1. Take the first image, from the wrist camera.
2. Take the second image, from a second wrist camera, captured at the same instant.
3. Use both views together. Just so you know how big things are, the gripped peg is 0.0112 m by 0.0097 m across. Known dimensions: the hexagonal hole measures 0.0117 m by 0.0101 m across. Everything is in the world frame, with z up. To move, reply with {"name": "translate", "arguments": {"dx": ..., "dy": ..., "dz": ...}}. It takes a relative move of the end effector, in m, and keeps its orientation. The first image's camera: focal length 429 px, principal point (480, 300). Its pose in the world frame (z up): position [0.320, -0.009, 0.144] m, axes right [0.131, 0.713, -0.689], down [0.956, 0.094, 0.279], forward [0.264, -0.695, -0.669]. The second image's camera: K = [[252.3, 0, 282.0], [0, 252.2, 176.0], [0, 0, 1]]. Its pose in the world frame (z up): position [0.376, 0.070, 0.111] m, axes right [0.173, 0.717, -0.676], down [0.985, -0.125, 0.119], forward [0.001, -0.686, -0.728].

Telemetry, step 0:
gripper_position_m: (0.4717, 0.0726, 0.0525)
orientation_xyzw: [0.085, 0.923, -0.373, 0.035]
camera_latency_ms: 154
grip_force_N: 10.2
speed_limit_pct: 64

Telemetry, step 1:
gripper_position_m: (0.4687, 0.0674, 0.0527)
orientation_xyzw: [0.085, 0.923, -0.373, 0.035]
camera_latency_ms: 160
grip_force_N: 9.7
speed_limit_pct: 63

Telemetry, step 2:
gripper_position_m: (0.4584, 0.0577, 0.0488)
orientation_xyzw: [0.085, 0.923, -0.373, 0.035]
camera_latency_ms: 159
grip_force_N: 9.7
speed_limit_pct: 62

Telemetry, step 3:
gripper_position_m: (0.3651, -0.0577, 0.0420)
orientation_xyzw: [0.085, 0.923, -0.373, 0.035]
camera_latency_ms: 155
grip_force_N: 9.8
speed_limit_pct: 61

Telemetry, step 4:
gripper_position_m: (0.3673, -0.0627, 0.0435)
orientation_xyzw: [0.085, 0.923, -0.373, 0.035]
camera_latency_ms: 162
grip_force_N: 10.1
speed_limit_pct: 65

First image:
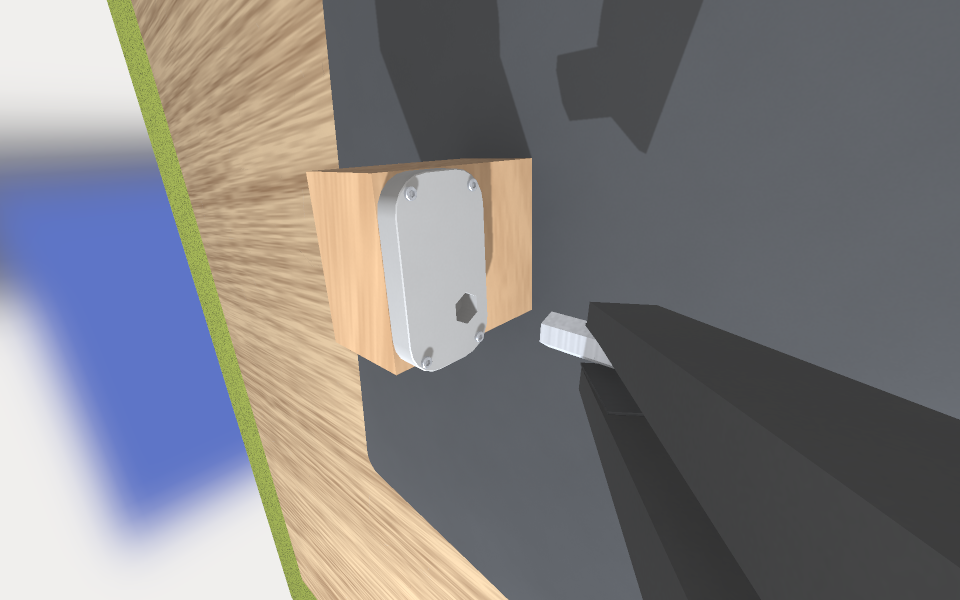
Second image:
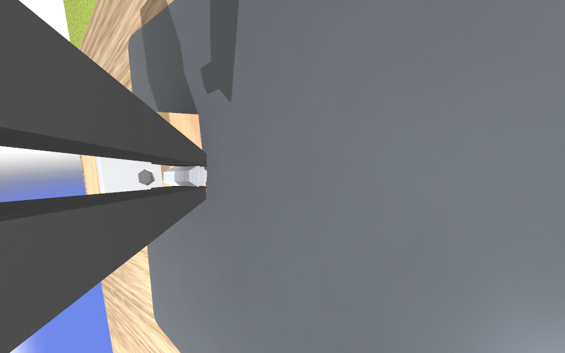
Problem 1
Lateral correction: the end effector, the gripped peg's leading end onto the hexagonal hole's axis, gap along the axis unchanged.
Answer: {"name": "translate", "arguments": {"dx": -0.0001, "dy": 0.0000, "dz": 0.0032}}
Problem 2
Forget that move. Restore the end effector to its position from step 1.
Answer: {"name": "translate", "arguments": {"dx": 0.1014, "dy": 0.1301, "dz": 0.0092}}
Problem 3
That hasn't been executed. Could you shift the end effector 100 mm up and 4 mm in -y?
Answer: {"name": "translate", "arguments": {"dx": 0.0000, "dy": -0.0040, "dz": 0.1000}}
